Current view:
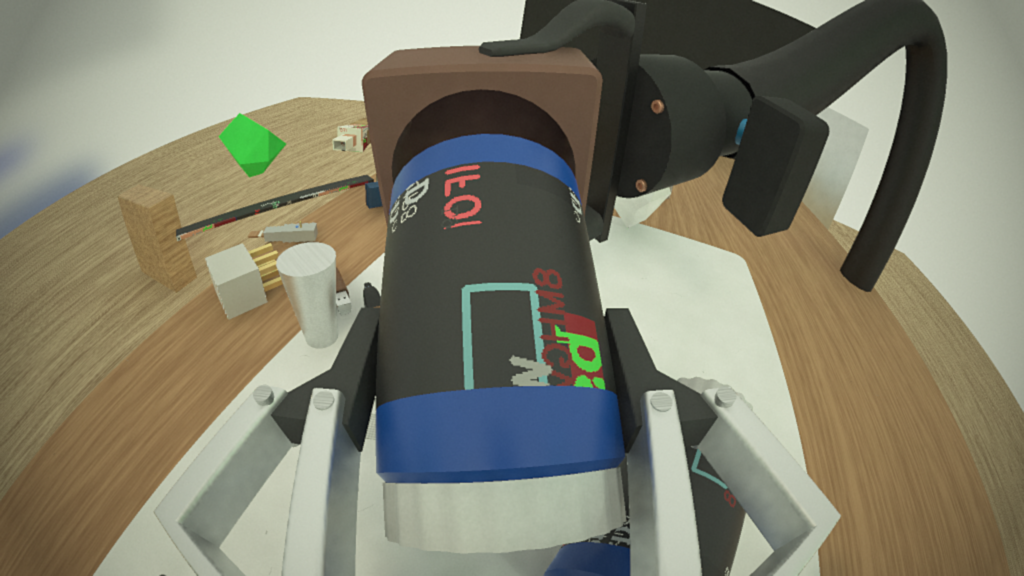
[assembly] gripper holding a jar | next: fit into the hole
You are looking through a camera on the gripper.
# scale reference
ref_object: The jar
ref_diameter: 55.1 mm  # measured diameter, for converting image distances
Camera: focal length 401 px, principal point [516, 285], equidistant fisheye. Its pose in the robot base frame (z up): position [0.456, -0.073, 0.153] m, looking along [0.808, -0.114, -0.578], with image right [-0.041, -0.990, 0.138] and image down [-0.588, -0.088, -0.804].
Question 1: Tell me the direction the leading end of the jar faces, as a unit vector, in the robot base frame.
[0.89, 0.10, 0.44]
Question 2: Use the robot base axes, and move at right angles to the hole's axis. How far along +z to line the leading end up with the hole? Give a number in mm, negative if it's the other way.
2.2
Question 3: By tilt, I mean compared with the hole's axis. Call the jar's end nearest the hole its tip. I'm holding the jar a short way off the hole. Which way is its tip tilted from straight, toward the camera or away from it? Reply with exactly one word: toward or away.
toward
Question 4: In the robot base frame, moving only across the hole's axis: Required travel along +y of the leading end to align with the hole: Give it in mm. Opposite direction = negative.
1.2
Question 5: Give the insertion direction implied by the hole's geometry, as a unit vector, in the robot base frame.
[0.99, 0.00, 0.14]
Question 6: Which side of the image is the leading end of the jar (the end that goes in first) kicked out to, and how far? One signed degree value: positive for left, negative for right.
6°
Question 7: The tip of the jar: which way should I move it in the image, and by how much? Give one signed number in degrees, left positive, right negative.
-6°
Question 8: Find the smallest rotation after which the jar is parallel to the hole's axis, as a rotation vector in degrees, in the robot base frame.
[1, 18, -6]
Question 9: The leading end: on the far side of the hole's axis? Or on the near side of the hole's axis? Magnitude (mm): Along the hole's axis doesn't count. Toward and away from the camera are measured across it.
2.2 mm to the far side
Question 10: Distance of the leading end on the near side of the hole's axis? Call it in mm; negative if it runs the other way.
-2.2
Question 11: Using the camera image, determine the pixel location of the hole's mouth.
[482, 178]
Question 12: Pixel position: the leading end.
[484, 199]
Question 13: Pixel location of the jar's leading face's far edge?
[478, 245]
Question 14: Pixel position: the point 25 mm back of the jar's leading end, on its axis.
[488, 272]
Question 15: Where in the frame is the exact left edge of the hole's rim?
[391, 172]
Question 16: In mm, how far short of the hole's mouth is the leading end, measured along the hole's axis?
8.6 mm
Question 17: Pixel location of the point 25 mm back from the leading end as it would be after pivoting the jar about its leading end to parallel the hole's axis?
[480, 252]
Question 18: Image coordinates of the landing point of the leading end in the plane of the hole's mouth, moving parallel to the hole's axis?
[486, 184]
